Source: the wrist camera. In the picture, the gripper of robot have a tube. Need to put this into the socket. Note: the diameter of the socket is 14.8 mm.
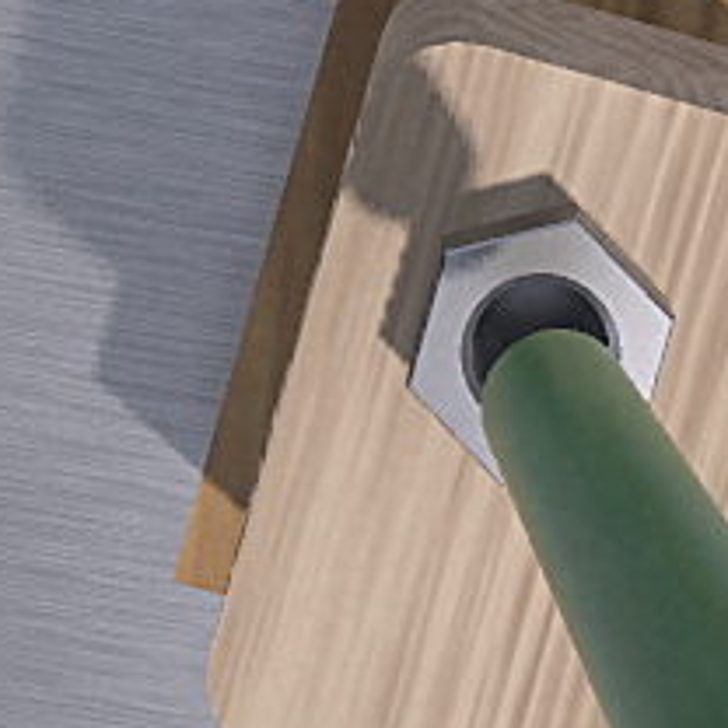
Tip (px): [556, 406]
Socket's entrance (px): [540, 353]
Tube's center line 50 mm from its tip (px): [677, 628]
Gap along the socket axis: 25.7 mm
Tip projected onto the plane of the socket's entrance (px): [546, 324]
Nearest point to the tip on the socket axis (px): [550, 439]

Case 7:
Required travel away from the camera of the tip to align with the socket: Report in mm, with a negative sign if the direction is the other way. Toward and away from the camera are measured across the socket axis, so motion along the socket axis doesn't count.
+3.0

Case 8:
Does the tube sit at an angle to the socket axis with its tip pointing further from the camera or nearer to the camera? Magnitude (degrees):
0 deg

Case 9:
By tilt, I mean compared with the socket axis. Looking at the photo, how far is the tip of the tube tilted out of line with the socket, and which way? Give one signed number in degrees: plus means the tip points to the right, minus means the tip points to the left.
-8°
